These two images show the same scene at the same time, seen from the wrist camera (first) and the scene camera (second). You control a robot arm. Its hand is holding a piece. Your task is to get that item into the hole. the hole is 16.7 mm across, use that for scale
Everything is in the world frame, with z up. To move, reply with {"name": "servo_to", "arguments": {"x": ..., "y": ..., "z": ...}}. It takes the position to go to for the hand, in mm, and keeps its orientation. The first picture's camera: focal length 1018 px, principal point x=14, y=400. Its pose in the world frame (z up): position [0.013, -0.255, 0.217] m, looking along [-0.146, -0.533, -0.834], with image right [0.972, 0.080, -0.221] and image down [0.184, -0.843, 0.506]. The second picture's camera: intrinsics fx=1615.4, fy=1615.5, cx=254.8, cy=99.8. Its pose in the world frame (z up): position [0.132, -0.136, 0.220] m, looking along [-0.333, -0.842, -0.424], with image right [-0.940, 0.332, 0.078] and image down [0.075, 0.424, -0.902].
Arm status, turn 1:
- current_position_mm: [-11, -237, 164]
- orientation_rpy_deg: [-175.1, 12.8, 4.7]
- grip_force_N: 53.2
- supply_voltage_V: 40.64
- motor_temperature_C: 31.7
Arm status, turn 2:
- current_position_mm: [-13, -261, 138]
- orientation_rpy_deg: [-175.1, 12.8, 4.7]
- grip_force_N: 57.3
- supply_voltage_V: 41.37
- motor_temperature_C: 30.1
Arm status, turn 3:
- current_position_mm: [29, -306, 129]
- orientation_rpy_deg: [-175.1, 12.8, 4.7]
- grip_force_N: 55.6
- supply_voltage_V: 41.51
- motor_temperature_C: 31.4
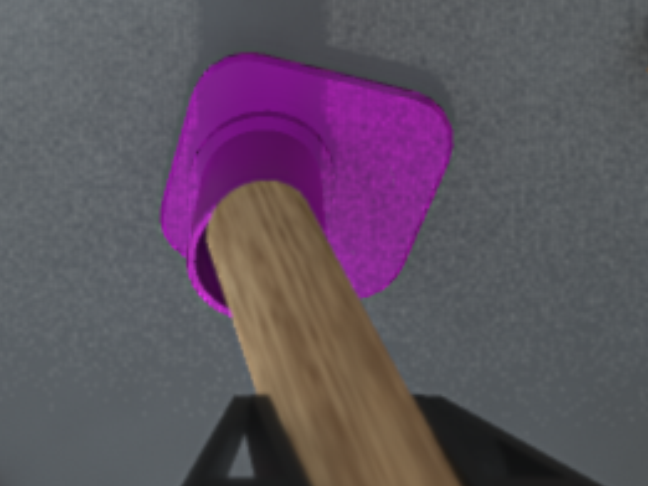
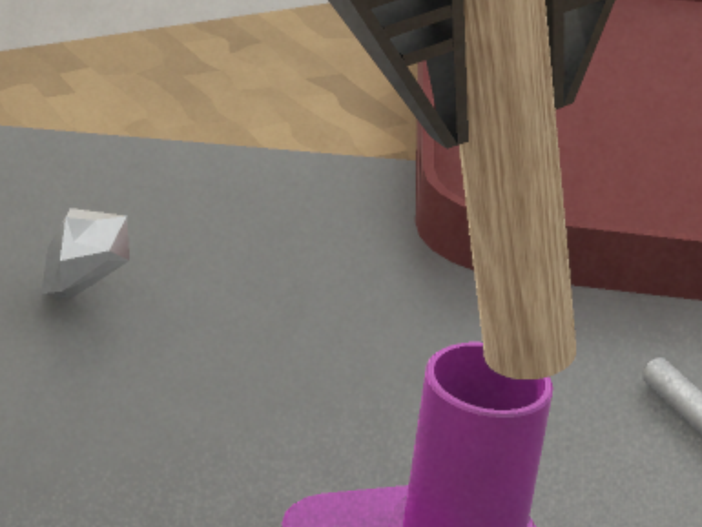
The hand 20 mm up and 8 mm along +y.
{"name": "servo_to", "arguments": {"x": 29, "y": -298, "z": 149}}
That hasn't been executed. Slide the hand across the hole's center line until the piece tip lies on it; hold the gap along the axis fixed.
{"name": "servo_to", "arguments": {"x": 30, "y": -314, "z": 129}}
